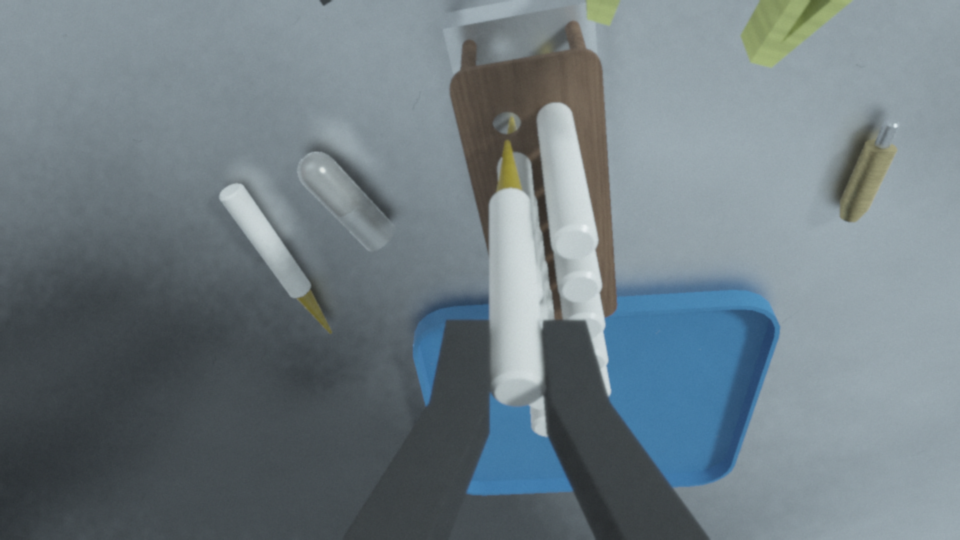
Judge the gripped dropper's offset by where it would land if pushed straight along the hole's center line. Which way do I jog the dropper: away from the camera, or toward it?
toward
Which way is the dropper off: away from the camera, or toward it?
away
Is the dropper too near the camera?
No
